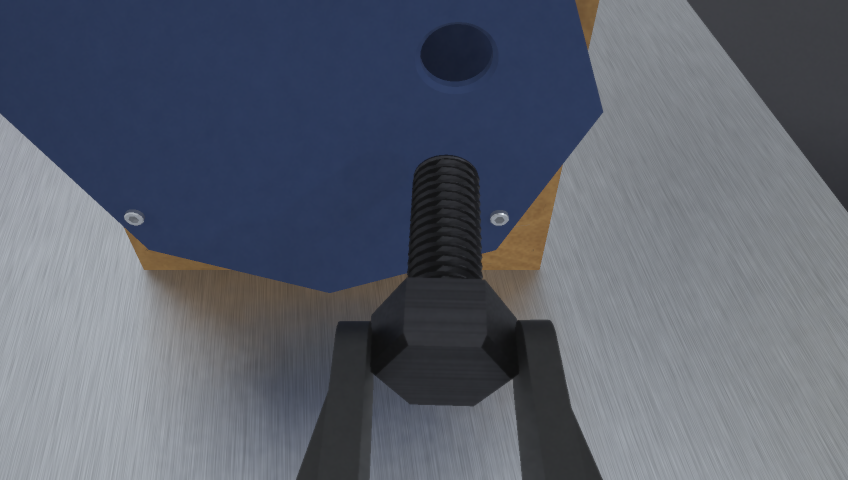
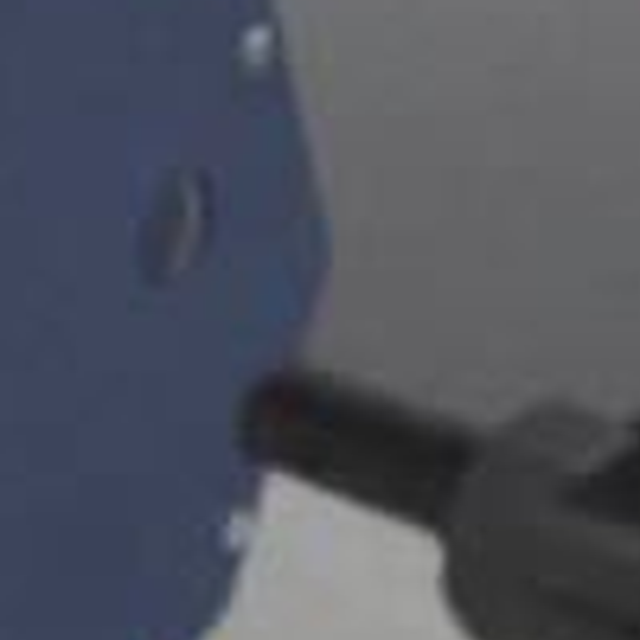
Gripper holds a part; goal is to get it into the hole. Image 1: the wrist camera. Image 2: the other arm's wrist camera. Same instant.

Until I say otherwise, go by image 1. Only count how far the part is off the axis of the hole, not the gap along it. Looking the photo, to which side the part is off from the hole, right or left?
Left

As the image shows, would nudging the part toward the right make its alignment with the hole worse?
No

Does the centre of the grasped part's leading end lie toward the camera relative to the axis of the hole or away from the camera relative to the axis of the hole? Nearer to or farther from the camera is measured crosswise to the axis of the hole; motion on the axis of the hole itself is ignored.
away
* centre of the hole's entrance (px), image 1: (456, 59)
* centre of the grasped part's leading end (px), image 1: (445, 177)
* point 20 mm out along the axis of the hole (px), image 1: (462, 134)
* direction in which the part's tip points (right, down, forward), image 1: [0.03, -0.76, 0.65]
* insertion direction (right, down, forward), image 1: [-0.01, -0.75, 0.66]
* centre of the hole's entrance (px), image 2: (179, 237)
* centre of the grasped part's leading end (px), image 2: (269, 408)
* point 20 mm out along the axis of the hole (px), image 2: (334, 285)
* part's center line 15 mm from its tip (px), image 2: (384, 454)
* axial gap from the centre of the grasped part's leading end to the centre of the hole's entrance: 14.1 mm
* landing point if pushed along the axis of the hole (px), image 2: (165, 372)
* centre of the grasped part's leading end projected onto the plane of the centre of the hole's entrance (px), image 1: (443, 126)

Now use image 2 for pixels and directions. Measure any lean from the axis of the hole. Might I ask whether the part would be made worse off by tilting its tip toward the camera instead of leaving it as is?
No

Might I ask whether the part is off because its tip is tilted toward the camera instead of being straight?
No
